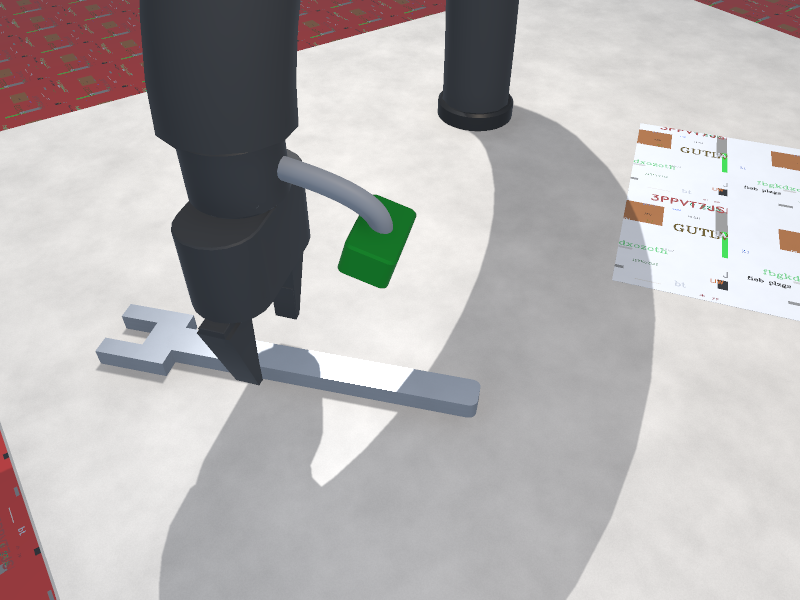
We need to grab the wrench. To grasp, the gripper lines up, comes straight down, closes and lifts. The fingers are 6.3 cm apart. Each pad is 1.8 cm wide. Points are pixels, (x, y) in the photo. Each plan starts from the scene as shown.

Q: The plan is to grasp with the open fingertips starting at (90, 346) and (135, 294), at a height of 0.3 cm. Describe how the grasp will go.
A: The fingers miss it, and close on air.

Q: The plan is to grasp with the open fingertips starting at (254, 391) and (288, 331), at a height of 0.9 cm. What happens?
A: It's held firmly, and lifts cleanly.

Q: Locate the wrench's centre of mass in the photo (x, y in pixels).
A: (272, 361)

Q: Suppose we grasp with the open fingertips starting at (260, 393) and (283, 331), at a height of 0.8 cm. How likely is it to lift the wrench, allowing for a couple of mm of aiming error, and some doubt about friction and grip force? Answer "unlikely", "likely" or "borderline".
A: likely

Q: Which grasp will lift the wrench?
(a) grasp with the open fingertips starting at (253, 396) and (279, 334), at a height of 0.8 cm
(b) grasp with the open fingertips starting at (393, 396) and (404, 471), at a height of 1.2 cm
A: (a)

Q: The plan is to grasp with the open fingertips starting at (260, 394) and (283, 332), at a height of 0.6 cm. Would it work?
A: Yes.
